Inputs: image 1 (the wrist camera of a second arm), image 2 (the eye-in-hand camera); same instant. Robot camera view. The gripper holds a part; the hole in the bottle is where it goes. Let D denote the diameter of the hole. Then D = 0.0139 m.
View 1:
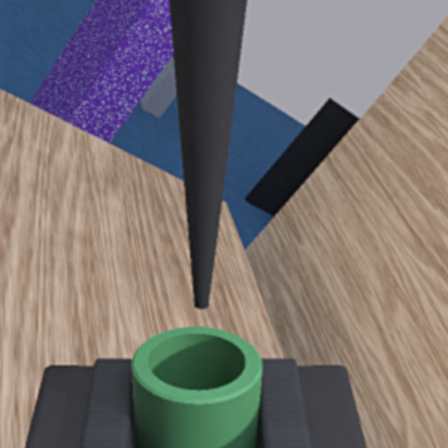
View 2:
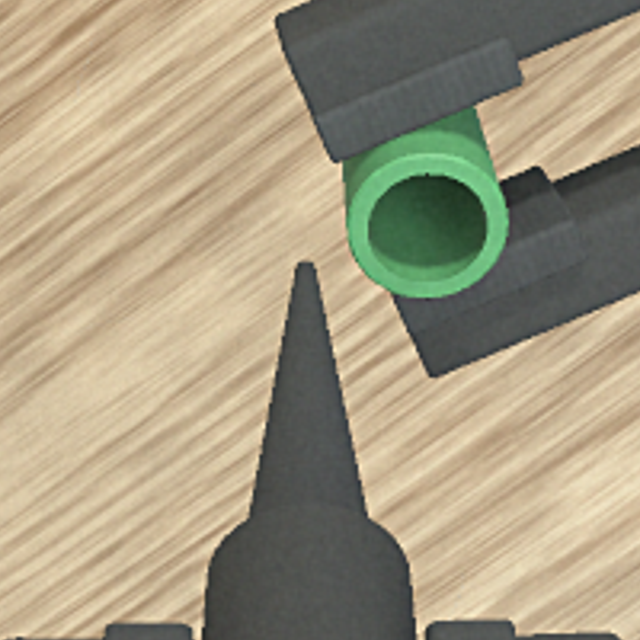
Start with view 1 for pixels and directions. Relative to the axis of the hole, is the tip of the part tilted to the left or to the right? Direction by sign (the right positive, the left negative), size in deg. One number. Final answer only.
-0.1
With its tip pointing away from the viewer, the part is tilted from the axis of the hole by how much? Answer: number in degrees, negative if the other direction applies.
0.1
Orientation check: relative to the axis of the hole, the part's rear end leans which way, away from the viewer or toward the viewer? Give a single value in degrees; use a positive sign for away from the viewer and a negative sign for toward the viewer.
-0.1
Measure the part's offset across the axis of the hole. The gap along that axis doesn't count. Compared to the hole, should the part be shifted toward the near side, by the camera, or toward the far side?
Toward the near side, 15 mm.
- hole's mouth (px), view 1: (197, 360)
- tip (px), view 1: (201, 305)
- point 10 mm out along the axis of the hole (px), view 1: (198, 300)
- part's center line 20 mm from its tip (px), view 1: (204, 190)
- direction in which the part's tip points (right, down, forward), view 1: [-0.02, 0.91, 0.41]
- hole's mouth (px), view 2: (427, 228)
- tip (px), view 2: (305, 269)
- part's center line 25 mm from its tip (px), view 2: (306, 384)
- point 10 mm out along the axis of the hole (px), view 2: (435, 269)
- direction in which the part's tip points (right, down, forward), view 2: [0.00, -0.47, 0.88]
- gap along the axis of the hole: 0 mm
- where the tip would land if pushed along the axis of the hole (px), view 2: (305, 268)
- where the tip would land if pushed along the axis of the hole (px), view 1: (201, 306)
